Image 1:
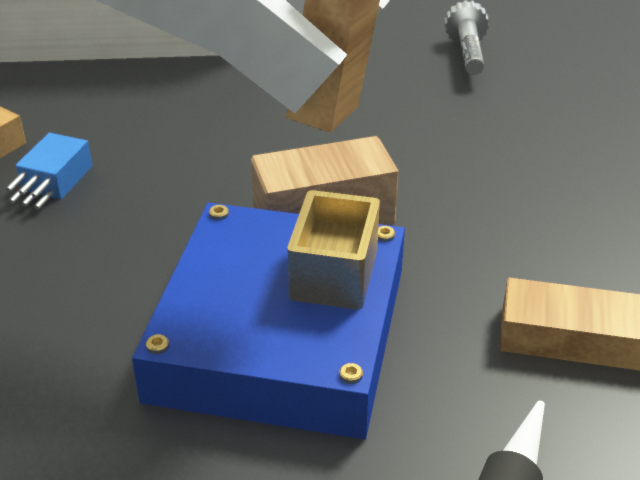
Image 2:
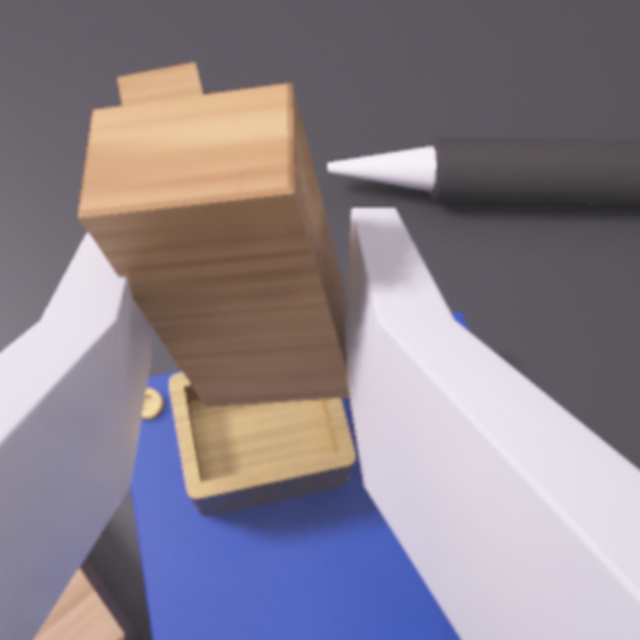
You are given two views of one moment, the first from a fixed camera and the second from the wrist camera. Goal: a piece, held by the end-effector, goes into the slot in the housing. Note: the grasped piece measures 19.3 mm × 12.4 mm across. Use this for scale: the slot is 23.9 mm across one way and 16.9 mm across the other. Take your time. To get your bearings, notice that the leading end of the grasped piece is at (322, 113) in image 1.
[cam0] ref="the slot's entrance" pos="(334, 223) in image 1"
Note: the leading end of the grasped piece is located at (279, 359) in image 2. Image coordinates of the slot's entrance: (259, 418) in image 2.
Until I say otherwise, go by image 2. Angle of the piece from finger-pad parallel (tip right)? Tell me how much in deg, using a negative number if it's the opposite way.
12
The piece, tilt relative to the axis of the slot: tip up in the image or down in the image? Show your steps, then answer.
Tip at (279, 359)
30 mm back along its center line: (227, 240)
If it were straight, that would be at (277, 264)
The difference has a component of 27.5 px up in the image
At about 8.75 px/mm, that's 27.5 / 8.75 = 3.1 mm
Its top leans asin(3.1 / 30) = 6° that way, so its tip points down in the image
Final answer: down
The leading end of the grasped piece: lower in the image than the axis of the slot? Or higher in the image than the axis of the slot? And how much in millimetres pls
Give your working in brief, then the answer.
Tip at (279, 359), slot at (259, 418)
Gap along the axis ≈ 38.0 mm
Pushed straight in, it lands at (281, 432)
Its miss has a component of 14.1 px down in the image
Scale that way ≈ 5.81 px/mm
Offset = 14.1 / 5.81 = 2.4 mm
Final answer: lower, 2.4 mm
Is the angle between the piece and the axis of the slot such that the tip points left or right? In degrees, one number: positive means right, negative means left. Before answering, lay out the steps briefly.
Tip at (279, 359)
30 mm back along its center line: (227, 240)
If it were straight, that would be at (277, 264)
The difference has a component of 50.6 px left
At about 9.69 px/mm, that's 50.6 / 9.69 = 5.2 mm
Its top leans asin(5.2 / 30) = 10° that way, so its tip points right
Final answer: 10
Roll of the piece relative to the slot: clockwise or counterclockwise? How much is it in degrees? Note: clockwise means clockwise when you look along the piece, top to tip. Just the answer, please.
clockwise, 12°
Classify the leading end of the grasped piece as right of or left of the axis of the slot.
right
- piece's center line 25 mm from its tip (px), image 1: (339, 20)
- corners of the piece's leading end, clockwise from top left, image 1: (287, 118), (315, 95), (355, 108), (329, 132)
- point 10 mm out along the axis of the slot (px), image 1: (335, 195)
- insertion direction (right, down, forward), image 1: [0.00, 0.77, 0.64]
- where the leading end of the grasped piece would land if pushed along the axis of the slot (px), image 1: (322, 228)
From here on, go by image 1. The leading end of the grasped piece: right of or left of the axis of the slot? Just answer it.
left
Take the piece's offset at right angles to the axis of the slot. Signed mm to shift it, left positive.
-3.6 mm
